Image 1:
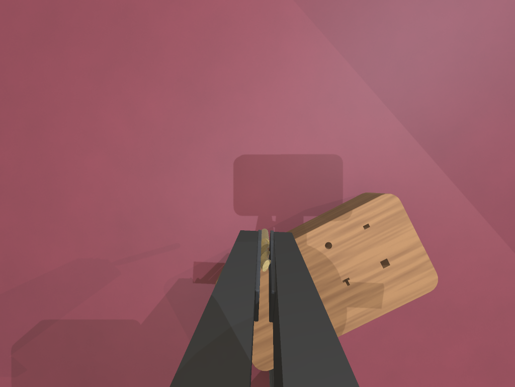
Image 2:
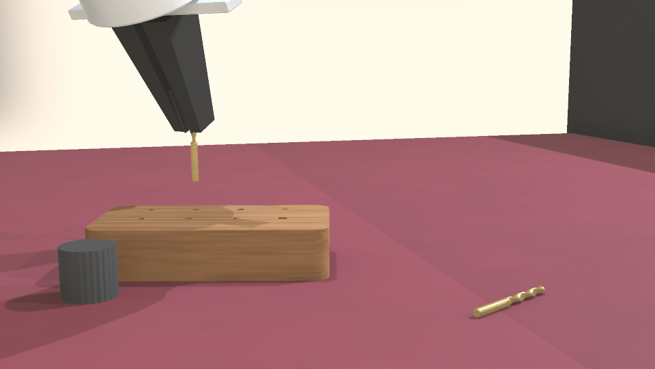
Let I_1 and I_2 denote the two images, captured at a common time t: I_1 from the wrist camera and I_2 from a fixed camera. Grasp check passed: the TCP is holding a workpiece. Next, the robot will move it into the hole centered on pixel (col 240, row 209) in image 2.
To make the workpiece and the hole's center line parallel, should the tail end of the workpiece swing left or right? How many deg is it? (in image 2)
0°
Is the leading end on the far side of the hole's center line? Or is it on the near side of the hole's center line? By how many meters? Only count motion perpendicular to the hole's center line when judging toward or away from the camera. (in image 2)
far side, 0.0310 m
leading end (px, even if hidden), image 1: (264, 232)
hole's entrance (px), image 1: (328, 245)
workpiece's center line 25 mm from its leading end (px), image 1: (265, 243)
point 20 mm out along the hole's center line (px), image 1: (340, 255)
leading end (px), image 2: (195, 181)
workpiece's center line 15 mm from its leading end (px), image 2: (194, 156)
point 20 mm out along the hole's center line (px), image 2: (239, 174)
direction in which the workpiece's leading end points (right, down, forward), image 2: [0.01, 0.99, 0.16]
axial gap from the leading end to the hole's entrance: 0.0118 m
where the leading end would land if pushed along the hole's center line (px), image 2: (196, 200)
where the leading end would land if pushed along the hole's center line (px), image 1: (264, 228)
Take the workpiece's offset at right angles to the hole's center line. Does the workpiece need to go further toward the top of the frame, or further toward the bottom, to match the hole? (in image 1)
Further toward the bottom
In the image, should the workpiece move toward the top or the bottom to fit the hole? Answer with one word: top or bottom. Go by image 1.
bottom
